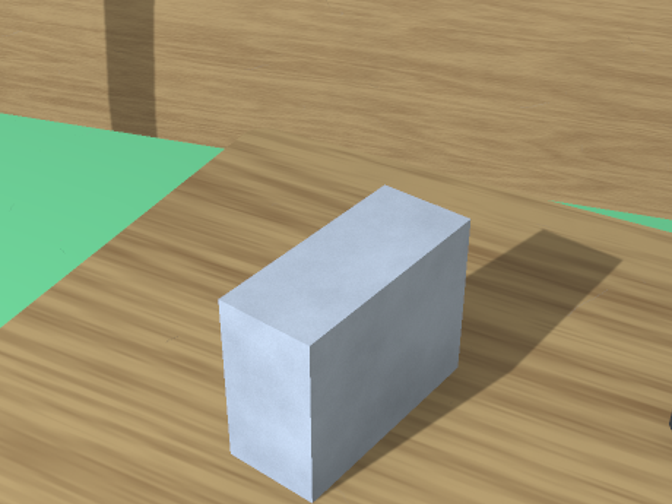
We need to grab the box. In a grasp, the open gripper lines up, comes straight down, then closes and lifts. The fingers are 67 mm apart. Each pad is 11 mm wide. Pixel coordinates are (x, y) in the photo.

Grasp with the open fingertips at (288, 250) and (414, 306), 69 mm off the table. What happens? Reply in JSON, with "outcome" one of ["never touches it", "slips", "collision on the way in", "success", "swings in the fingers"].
{"outcome": "success"}
